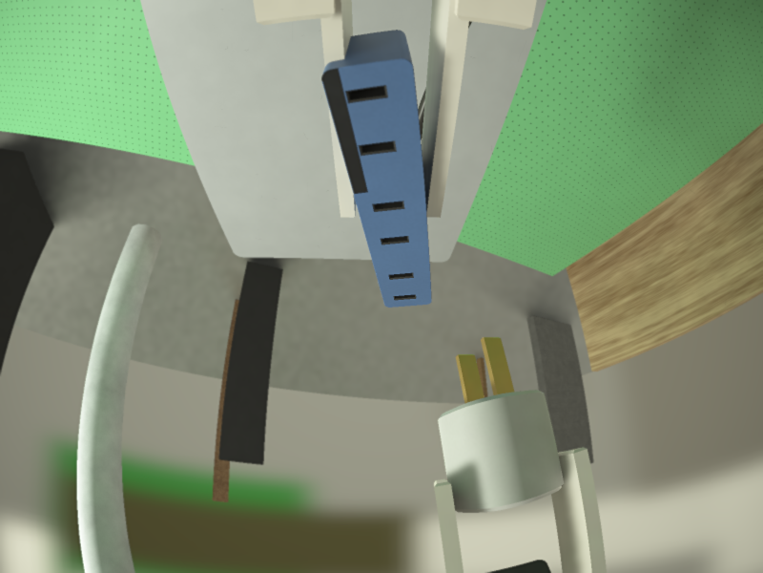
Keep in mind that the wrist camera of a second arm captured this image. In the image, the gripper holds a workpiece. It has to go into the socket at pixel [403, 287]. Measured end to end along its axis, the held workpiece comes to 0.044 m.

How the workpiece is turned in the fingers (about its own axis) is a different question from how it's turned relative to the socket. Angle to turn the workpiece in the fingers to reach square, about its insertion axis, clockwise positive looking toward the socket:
-30°

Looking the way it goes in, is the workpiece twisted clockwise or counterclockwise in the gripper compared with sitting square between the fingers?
It's twisted clockwise in the gripper.

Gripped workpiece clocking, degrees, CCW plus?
-30°

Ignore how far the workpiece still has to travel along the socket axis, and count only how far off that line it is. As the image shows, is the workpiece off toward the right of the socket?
Yes

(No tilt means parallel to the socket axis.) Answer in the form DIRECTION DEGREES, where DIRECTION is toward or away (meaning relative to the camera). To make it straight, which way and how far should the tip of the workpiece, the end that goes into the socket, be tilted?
away 3

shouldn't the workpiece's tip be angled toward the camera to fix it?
no

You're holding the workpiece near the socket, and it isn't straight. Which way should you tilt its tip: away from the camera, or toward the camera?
away

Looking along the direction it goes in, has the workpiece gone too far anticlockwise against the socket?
No

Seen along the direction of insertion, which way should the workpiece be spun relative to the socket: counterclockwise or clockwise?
It should be spun counterclockwise.

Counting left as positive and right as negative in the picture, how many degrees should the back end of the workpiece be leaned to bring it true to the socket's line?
6°
